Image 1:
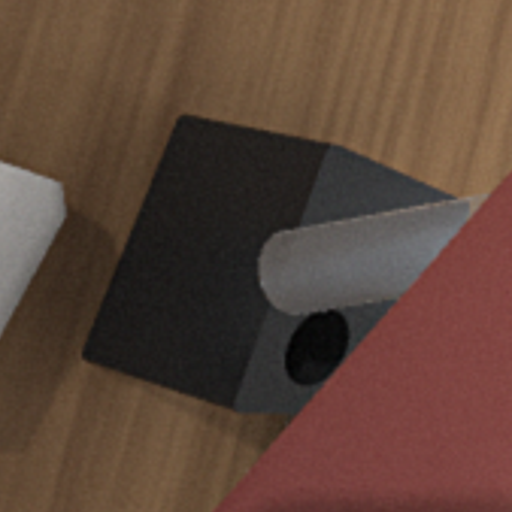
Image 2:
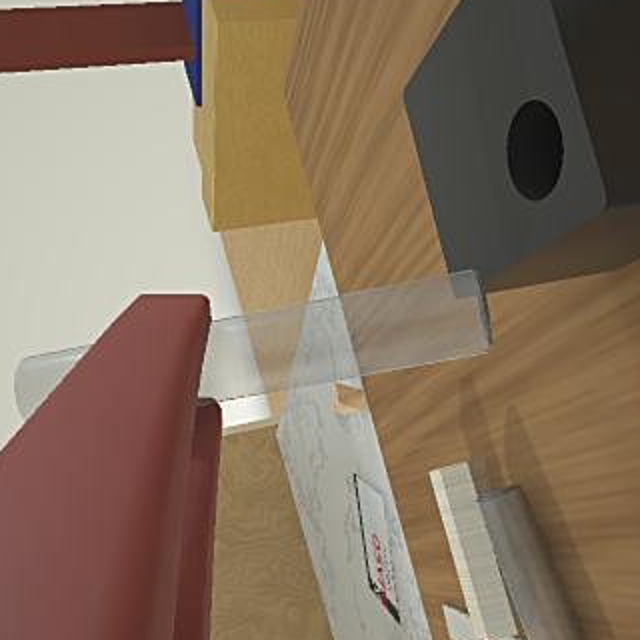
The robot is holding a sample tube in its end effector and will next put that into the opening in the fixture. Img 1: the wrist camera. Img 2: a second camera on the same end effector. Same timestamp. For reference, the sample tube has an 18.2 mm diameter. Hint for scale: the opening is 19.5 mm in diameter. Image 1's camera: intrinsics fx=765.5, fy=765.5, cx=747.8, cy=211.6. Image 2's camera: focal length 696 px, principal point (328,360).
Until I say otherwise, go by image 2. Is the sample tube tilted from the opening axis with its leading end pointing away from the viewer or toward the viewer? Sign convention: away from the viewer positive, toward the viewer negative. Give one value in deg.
-22
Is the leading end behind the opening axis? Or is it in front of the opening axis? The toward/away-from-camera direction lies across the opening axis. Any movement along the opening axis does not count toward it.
behind
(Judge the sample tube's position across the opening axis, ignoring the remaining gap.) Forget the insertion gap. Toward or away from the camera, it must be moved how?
Toward the camera
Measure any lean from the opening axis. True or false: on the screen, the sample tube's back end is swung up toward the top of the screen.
False
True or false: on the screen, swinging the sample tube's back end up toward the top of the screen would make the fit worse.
False
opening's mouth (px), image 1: (318,347)
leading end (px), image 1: (288,273)
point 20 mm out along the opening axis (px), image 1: (384,366)
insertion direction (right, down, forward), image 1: [-0.94, -0.19, 0.27]
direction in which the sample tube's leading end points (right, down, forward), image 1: [-0.98, 0.17, 0.13]
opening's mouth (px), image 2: (533,151)
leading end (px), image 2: (484,310)
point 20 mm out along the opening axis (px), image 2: (443,162)
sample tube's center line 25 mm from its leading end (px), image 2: (368,332)
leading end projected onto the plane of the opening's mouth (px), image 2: (526,302)
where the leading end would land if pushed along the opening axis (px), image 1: (251,263)
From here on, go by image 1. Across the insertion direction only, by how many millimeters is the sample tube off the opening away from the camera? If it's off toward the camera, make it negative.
-29 mm
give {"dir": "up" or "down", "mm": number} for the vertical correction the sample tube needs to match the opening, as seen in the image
{"dir": "down", "mm": 14}
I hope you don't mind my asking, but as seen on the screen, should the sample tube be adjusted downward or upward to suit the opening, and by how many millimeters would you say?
Downward, 14 mm
